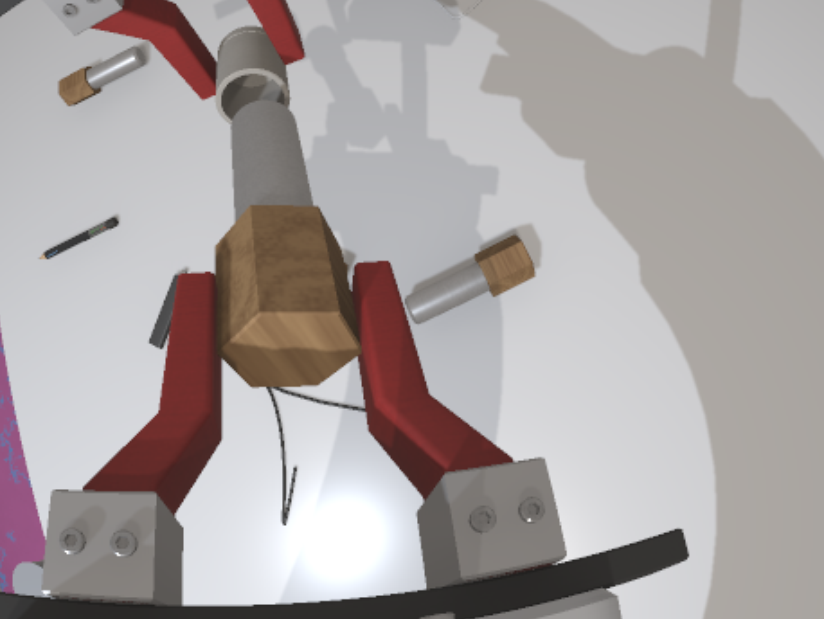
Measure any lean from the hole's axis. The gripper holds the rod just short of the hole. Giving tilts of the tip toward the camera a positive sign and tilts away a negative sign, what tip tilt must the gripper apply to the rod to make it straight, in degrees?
+3.2°
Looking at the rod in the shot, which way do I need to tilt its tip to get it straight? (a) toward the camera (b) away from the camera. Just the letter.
a
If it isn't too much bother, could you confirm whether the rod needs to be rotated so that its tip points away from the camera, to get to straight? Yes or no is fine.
No
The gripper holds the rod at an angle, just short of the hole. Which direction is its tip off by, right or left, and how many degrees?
Left, 1.9 degrees
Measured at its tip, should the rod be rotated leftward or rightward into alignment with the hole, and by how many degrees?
Rightward, 1.9°
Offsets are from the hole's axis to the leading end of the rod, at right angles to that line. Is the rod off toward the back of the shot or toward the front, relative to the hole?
Toward the back
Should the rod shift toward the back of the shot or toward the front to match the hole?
Toward the front
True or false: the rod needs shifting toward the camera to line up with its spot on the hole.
True
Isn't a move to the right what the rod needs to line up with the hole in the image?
No
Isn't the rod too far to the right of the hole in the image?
Yes
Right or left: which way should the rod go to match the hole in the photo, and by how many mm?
Left, 2.7 mm
